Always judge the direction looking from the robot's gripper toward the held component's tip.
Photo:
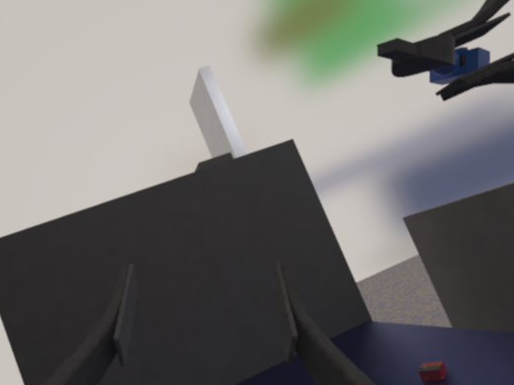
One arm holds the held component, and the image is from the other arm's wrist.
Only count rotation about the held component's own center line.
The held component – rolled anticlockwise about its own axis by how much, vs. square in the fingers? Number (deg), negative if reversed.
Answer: +21
